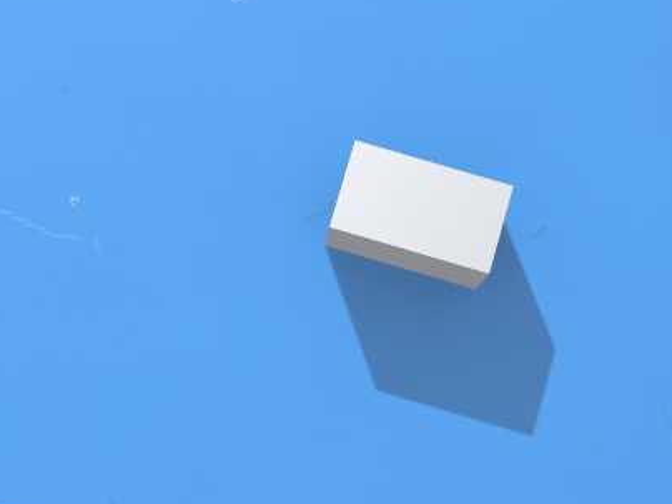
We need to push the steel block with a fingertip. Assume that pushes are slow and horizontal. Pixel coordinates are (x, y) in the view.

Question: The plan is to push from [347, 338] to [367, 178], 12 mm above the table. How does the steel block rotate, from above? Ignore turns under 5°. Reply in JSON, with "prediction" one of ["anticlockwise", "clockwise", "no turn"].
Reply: {"prediction": "clockwise"}
